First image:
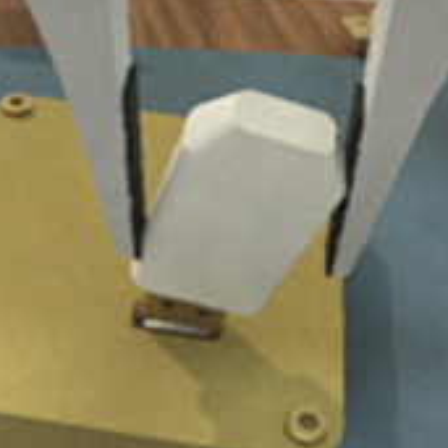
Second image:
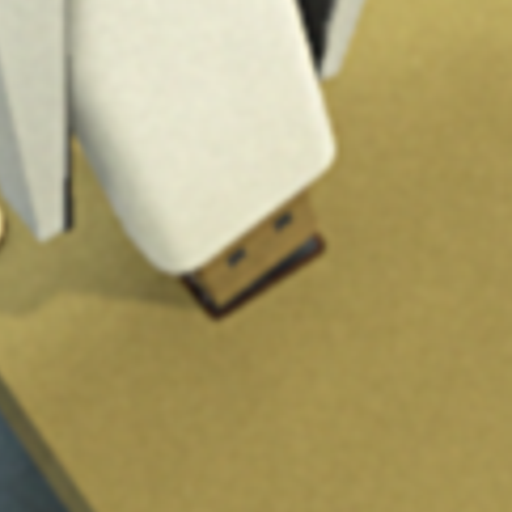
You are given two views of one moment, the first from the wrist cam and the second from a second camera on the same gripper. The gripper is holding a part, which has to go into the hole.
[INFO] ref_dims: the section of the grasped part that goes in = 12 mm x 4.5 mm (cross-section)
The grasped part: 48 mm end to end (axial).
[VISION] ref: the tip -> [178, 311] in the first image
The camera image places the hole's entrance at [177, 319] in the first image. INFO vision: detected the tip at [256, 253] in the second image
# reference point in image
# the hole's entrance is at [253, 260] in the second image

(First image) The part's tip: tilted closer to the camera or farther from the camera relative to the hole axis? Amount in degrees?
farther, 17°

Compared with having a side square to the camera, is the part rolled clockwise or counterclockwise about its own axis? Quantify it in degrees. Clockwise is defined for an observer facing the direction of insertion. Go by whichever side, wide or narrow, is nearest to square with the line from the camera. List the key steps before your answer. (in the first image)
Across its tip, its midline runs from [139, 302] to [216, 321]
Square to the camera, that would run from [143, 292] to [213, 331]
So it's rolled about 17° counterclockwise
Answer: counterclockwise, 17°

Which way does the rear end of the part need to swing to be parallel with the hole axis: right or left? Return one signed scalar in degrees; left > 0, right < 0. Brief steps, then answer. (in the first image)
Tip at [178, 311]
30 mm back along its center line: [237, 207]
If it were straight, that would be at [204, 149]
The difference has a component of 40.5 px right
At about 8.04 px/mm, that's 40.5 / 8.04 = 5.0 mm
Its rear end leans asin(5.0 / 30) = 10° that way, so its tip points left
Answer: 10
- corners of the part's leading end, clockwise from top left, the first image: [142, 289], [218, 308], [214, 334], [137, 315]
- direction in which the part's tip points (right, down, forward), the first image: [-0.26, 0.34, 0.91]
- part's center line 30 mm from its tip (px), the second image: [180, 63]
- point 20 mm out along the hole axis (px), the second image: [283, 170]
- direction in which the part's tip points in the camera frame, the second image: [0.27, 0.41, 0.87]
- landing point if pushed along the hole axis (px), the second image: [254, 260]
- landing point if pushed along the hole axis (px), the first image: [177, 319]
